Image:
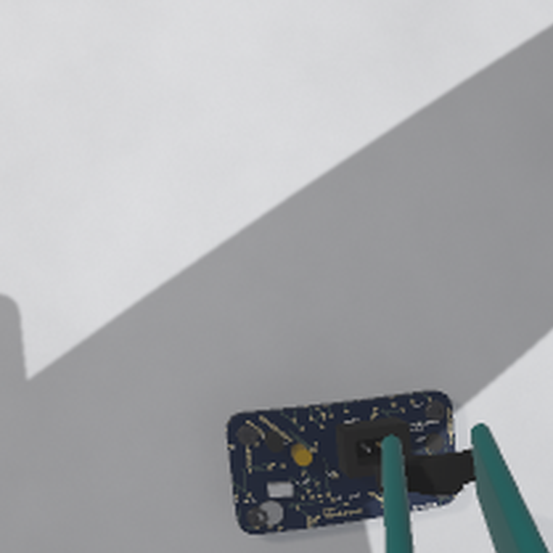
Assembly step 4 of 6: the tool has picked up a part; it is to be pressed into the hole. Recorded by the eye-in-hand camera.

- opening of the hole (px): (378, 450)
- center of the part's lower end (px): (394, 473)
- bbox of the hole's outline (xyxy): [355, 434, 401, 466]
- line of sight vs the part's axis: 35.4°
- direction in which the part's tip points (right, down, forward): [-0.54, 0.37, 0.75]
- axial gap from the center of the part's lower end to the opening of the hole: 13.8 mm
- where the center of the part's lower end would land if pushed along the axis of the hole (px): (379, 461)
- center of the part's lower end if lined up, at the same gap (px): (393, 462)

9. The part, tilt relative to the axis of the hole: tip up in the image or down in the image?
down

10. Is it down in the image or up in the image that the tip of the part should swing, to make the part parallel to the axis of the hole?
up

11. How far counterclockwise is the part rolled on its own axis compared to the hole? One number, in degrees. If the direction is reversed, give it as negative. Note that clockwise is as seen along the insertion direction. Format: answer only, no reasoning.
2.9

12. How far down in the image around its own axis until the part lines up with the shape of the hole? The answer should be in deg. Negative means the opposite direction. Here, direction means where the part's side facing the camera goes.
-2.9

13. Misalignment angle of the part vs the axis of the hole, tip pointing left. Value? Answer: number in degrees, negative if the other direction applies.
19.2

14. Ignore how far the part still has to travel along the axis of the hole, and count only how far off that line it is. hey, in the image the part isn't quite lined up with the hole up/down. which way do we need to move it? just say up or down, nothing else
up

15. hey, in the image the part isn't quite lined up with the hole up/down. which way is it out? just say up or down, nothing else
down

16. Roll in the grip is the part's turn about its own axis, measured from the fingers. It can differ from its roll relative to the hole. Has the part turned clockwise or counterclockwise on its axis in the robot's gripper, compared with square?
counterclockwise

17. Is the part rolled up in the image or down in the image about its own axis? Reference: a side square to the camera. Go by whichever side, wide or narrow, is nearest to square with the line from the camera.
down
